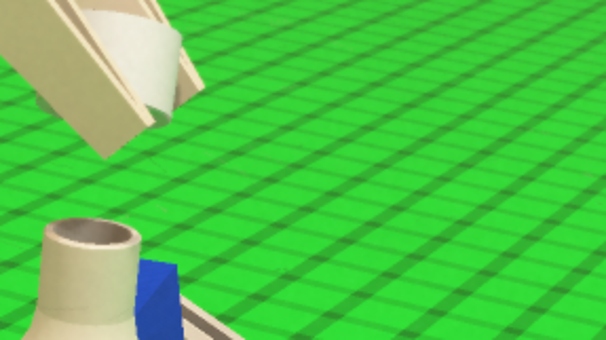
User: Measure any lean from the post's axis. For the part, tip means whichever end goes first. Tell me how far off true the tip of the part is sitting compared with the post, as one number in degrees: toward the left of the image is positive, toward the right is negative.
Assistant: 2.9°
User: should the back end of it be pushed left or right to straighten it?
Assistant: left
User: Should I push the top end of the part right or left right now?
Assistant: Left
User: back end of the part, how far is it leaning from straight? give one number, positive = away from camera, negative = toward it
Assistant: +27.2°
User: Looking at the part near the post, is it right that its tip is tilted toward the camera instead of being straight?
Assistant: Yes
